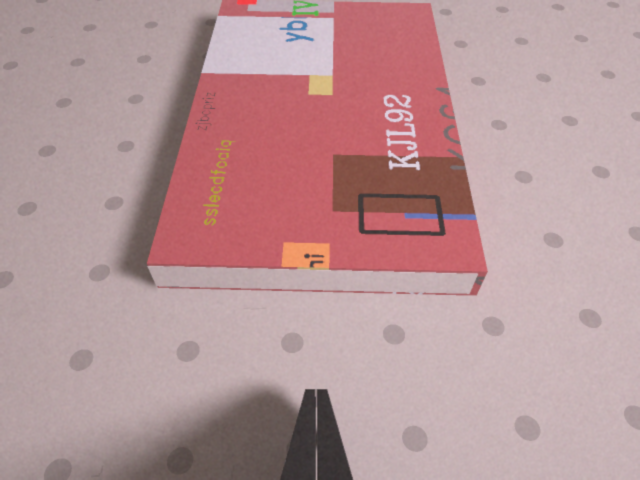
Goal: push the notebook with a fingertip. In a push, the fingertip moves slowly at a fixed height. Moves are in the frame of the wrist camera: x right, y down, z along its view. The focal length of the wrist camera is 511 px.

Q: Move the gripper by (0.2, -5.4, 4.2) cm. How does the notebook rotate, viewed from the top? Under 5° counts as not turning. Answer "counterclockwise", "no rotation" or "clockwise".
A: no rotation

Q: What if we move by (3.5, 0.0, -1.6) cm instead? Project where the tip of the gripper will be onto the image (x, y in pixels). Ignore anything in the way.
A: (514, 442)

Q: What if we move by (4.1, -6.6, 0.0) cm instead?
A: (510, 94)

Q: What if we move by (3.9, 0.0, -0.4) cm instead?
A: (507, 417)

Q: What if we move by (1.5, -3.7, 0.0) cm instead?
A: (390, 237)
